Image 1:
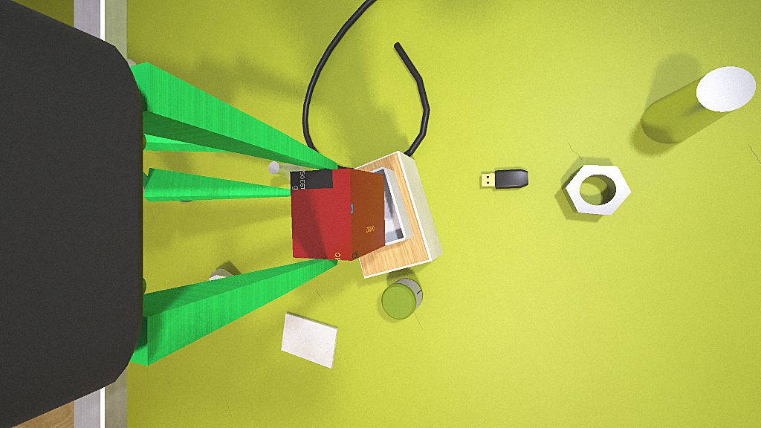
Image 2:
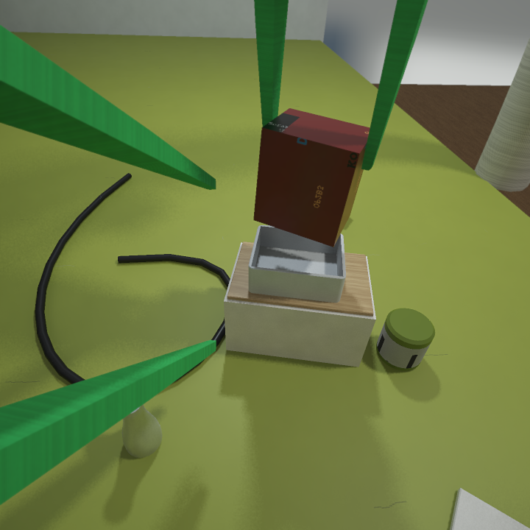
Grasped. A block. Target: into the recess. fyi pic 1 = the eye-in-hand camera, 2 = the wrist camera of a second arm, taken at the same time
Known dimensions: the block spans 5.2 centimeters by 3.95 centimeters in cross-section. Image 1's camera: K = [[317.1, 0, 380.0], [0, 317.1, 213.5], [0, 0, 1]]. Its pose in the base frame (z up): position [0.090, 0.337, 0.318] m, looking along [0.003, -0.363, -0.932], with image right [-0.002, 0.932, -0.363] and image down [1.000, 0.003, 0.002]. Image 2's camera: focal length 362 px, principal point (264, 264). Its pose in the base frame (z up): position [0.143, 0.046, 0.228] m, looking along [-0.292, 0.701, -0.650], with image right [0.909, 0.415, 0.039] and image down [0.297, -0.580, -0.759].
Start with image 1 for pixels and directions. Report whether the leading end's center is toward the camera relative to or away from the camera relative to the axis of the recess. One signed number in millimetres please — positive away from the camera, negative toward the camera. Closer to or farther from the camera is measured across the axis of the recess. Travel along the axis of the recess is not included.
-3
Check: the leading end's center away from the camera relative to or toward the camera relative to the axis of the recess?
Toward
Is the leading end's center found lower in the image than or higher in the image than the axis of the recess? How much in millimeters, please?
Higher, 1 mm
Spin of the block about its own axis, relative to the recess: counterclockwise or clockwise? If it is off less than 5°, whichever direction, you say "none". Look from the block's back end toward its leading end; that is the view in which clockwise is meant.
Clockwise
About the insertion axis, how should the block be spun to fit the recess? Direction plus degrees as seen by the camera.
CCW 17°
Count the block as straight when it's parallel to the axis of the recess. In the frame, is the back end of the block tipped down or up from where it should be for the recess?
down
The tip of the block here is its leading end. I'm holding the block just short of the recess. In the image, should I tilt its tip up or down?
Down
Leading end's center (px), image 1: (359, 210)
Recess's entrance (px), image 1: (368, 211)
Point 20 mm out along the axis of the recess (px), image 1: (358, 211)
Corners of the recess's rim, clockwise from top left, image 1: (336, 187), (383, 168), (403, 237), (354, 252)
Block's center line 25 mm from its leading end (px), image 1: (344, 212)
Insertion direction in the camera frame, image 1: [0.36, 0.00, 0.93]
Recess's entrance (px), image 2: (298, 249)
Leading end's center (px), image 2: (303, 217)
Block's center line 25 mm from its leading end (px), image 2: (310, 182)
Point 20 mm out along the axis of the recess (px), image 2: (301, 224)
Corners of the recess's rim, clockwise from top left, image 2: (260, 226), (340, 234), (343, 276), (251, 266)
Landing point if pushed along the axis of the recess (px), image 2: (299, 246)
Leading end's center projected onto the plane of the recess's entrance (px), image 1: (371, 210)
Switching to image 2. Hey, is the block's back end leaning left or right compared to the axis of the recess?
Right
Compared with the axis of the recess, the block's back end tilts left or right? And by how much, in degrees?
Right, 3°
